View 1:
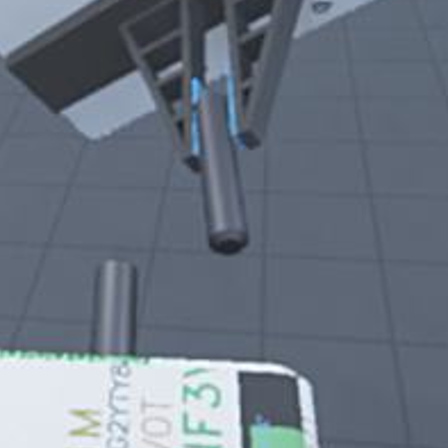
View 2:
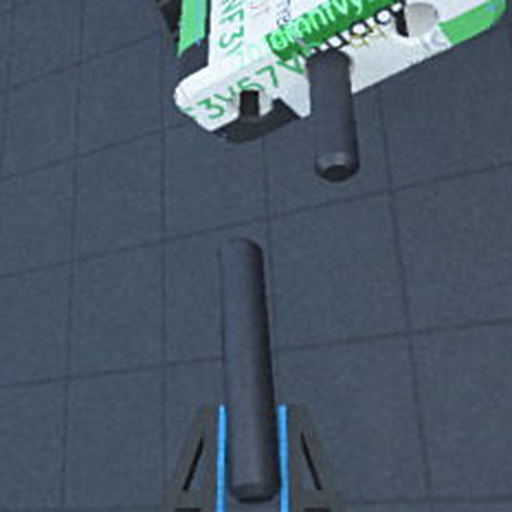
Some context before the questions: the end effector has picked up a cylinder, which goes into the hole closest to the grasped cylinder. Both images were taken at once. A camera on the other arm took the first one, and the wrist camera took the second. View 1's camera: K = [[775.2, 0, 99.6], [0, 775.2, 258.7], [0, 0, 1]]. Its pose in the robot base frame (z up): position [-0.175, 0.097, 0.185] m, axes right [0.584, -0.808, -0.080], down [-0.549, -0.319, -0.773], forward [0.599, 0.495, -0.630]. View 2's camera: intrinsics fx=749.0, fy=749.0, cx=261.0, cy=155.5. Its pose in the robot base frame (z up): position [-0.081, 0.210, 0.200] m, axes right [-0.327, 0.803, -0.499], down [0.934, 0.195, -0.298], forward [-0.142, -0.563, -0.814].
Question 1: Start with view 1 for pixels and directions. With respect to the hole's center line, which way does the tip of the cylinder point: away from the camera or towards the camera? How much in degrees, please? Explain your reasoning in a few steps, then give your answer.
Tip at (229, 247)
30 mm back along its center line: (213, 125)
If it were straight, that would be at (222, 121)
The difference has a component of 3.6 px away from the camera
At about 3.79 px/mm, that's 3.6 / 3.79 = 0.9 mm
Its tail end leans asin(0.9 / 30) = 2° that way, so its tip points towards the camera
Answer: Towards, 2°
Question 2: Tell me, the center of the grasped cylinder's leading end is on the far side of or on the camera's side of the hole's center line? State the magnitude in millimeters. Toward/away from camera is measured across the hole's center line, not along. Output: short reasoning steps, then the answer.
View 1: tip at (229, 247), hole at (219, 391)
View 2: tip at (239, 245), hole at (251, 106)
Let g be the gap along the axis, d the offset away from view 1's camera, and s the offset to the right in view 1
s ≈ 2.6 mm
In view 1 it looks 23.8 mm out along the axis: 0.9 g - 0.44 d + 0.01 s = 23.8
In view 2 it looks 21.6 mm out along the axis: 0.75 g + 0.58 d + 0.32 s = 21.6
Solving: g = 26.9 mm, d = 1.0 mm
Answer: Far side, 1.0 mm
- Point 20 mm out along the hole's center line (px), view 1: (214, 279)
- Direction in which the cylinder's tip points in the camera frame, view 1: [0.00, 0.79, -0.62]
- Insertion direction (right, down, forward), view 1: [-0.05, 0.81, -0.58]
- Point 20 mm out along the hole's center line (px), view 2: (251, 201)
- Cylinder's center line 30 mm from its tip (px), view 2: (252, 443)
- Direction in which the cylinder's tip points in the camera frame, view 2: [-0.07, -0.79, 0.61]
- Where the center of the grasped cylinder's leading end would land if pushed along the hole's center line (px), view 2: (241, 114)
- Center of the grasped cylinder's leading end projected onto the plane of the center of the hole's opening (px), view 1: (237, 393)
